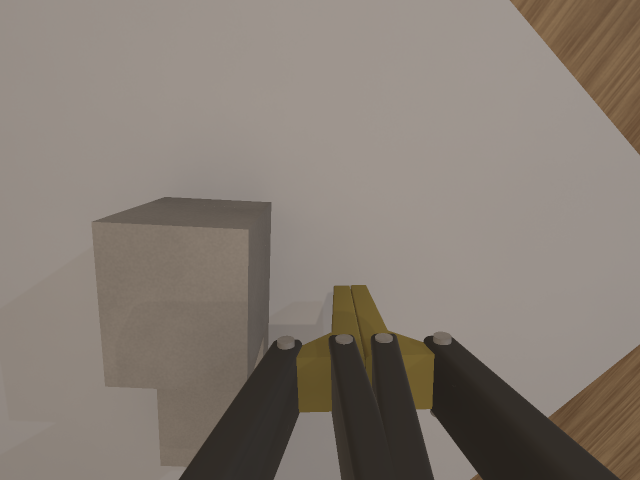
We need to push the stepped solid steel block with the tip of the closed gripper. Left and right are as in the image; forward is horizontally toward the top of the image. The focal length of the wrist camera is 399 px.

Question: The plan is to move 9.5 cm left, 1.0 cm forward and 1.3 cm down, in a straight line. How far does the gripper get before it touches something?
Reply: About 1.2 cm
